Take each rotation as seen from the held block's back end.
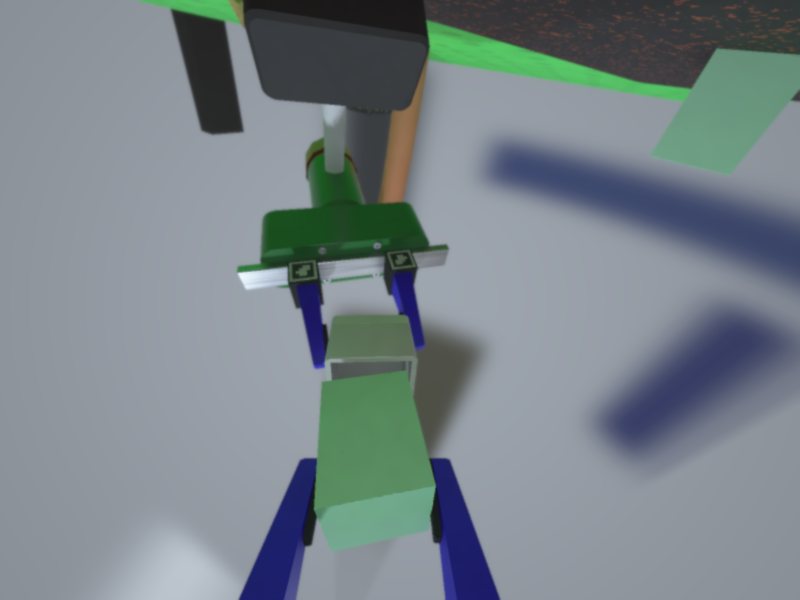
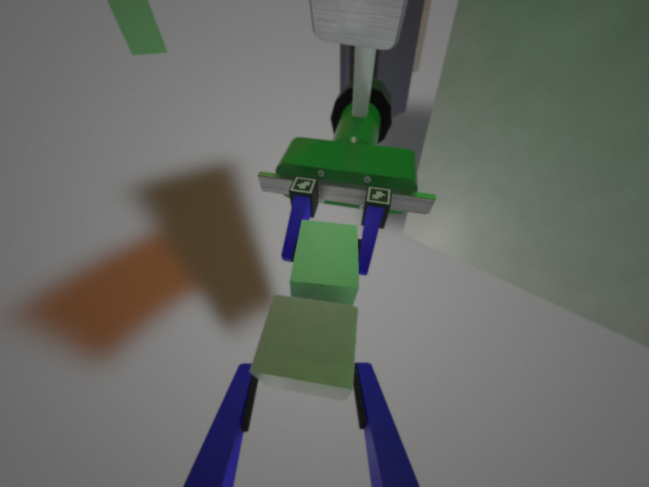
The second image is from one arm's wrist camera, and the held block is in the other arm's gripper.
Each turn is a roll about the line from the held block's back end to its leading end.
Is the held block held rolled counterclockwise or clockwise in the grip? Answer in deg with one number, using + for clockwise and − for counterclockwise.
-4
